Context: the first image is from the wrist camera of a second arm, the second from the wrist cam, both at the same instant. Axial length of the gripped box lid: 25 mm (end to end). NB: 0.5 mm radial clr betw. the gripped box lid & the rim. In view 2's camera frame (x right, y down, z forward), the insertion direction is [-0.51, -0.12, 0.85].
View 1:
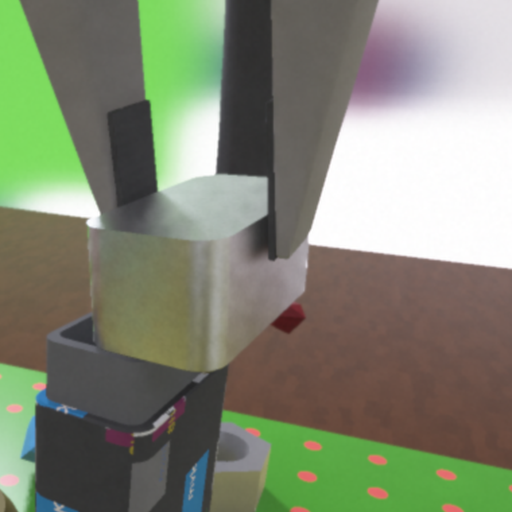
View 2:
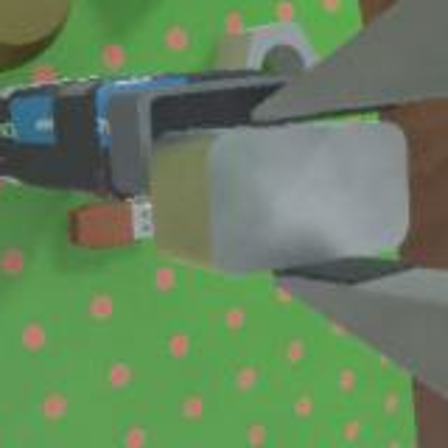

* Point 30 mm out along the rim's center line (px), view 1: (154, 184)
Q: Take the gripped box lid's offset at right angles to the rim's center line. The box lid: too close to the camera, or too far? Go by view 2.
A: Too far
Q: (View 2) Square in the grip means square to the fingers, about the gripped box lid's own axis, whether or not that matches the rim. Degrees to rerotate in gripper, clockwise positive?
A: -4°
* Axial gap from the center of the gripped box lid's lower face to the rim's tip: 3.2 mm
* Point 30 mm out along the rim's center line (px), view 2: (318, 137)
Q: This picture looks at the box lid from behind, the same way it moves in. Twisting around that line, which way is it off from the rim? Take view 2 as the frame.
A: Clockwise.
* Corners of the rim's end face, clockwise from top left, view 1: (39, 337), (146, 284), (231, 301), (142, 365)
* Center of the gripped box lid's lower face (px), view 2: (251, 188)
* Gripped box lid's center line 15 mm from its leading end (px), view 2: (290, 192)
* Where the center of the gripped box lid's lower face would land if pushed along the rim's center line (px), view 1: (205, 326)
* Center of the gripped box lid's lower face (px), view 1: (206, 313)
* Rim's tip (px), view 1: (145, 318)
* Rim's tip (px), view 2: (228, 133)
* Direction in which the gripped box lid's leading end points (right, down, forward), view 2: [-0.43, -0.08, 0.90]
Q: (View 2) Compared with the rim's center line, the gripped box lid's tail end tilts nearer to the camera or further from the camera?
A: Nearer
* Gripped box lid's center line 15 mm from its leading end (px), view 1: (208, 247)
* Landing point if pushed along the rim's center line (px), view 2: (243, 187)
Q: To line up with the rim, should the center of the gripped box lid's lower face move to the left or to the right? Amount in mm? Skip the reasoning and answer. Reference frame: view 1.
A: 13.7 mm left
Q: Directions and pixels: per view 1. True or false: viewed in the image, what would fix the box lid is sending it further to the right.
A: False
